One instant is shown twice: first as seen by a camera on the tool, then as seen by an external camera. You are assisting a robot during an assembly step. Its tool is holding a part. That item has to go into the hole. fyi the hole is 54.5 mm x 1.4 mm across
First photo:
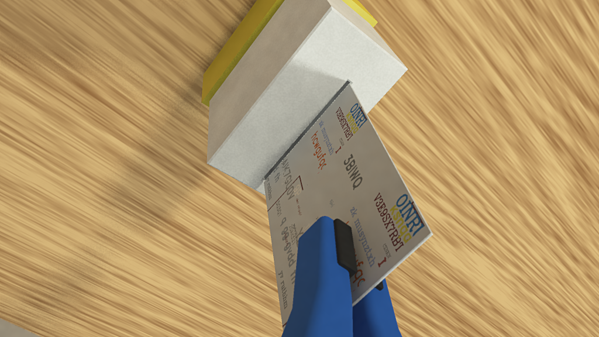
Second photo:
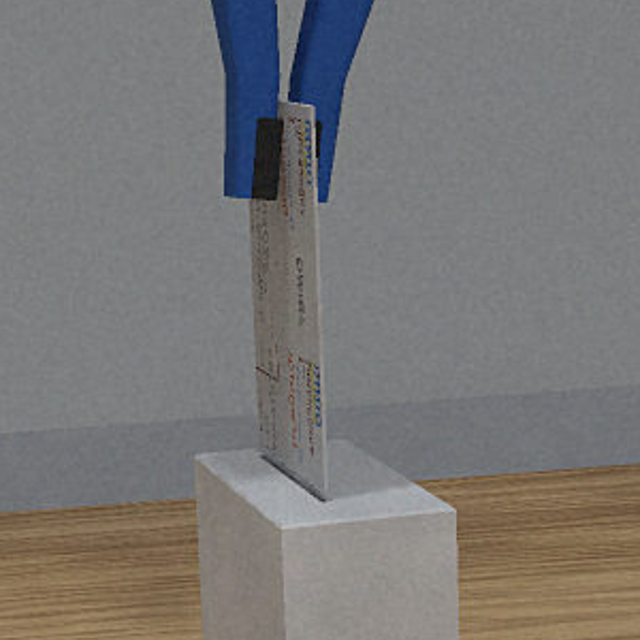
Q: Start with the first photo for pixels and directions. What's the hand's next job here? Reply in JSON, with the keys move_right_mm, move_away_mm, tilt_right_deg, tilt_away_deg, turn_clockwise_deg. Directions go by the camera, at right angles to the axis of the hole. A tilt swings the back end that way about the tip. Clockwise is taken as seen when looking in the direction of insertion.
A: {"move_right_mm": -0.1, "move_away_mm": 0.1, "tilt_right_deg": 0, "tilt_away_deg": 0, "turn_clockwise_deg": 0}
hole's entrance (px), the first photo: x=304, y=133
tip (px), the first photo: x=305, y=135
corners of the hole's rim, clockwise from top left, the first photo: x=346, y=82, x=349, y=84, x=266, y=180, x=263, y=178
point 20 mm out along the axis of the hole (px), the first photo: x=312, y=160
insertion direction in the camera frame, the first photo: [-0.13, -0.55, 0.83]
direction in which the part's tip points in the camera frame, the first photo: [-0.13, -0.54, 0.83]
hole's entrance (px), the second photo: x=292, y=475
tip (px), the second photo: x=292, y=468
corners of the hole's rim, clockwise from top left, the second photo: x=259, y=453, x=264, y=453, x=328, y=499, x=322, y=500
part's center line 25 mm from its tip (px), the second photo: x=287, y=363
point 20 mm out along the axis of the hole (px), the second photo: x=288, y=392
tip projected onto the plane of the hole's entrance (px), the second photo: x=292, y=475
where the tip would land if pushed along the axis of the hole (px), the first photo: x=304, y=133
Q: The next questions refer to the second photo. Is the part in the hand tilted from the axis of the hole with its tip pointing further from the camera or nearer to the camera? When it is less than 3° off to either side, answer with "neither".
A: neither
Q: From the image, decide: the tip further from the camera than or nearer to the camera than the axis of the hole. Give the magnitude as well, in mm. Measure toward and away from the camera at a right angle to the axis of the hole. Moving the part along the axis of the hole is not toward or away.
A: 0.2 mm nearer
